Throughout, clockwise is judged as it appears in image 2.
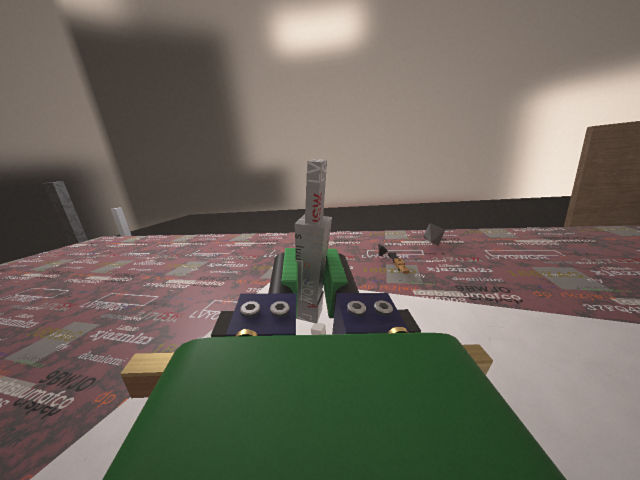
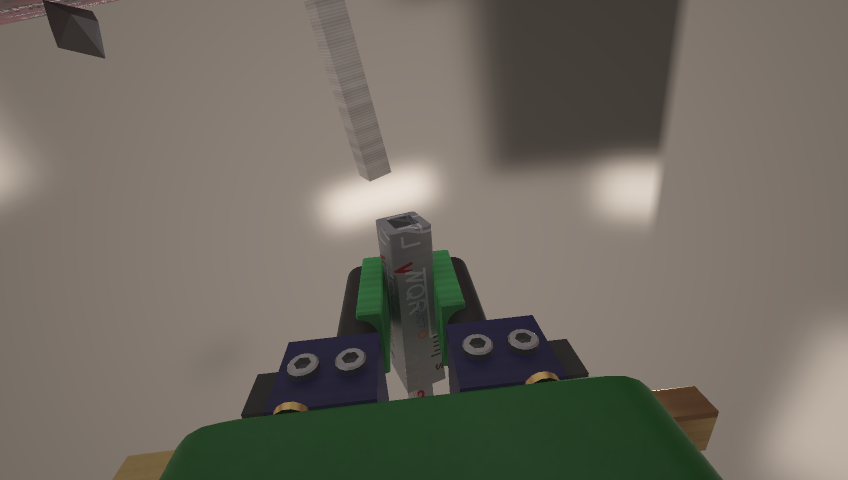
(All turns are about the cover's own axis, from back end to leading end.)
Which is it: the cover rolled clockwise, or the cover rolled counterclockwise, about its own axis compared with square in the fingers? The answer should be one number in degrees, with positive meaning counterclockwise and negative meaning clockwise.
19
